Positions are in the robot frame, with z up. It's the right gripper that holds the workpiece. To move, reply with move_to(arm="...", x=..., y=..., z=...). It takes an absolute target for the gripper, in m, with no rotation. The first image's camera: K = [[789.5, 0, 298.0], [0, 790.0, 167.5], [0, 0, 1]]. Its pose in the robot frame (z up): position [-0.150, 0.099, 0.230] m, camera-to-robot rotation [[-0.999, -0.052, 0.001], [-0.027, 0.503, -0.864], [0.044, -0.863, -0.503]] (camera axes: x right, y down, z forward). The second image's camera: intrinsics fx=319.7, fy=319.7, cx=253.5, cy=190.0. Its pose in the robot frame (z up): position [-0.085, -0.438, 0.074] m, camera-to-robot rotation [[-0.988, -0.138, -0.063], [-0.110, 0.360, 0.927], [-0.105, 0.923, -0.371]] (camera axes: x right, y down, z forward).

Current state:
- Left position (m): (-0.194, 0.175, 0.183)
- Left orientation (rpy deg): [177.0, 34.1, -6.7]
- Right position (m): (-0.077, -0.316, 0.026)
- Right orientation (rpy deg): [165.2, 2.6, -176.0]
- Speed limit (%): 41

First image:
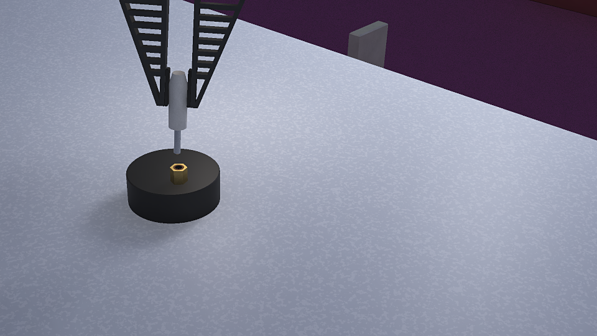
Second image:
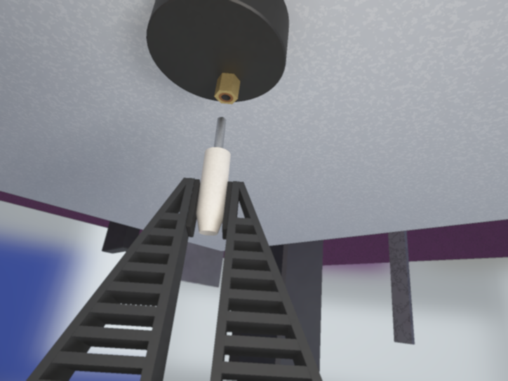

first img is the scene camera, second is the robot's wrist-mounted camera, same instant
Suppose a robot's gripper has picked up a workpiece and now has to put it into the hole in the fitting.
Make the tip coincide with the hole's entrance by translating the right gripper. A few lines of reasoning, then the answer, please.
Now at (-0.077, -0.316, 0.026)
Move by (0.000, -0.001, -0.011)
x: -0.077 + 0.000 = -0.077
y: -0.316 - 0.001 = -0.317
z: 0.026 - 0.011 = 0.015
Final answer: move_to(arm="right", x=-0.077, y=-0.317, z=0.015)
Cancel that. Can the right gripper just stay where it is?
move_to(arm="right", x=-0.077, y=-0.316, z=0.026)
